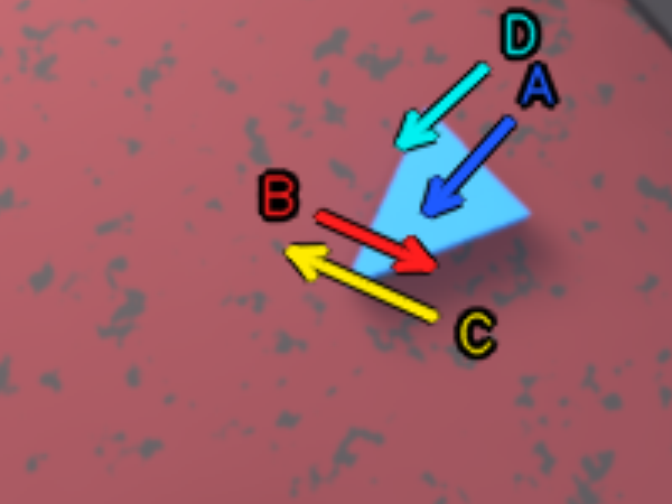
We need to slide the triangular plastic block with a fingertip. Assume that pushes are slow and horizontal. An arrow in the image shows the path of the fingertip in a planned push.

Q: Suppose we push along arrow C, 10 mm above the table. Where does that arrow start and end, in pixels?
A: From [432, 316] to [292, 252]

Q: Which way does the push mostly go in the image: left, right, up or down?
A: left

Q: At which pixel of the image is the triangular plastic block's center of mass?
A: [434, 204]

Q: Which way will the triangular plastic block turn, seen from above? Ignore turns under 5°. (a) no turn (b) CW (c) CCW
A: b
